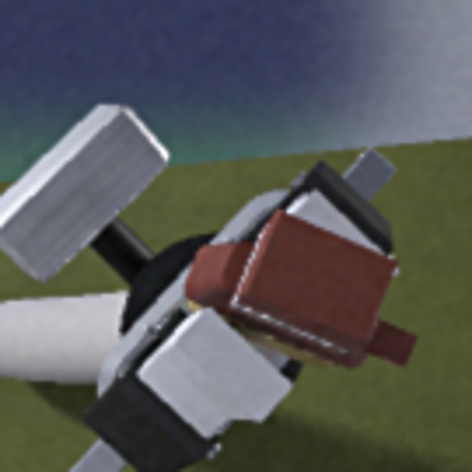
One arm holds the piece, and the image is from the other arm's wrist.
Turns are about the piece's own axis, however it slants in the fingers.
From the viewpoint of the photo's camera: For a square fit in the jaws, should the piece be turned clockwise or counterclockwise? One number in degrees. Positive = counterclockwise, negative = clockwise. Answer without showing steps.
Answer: -19.8
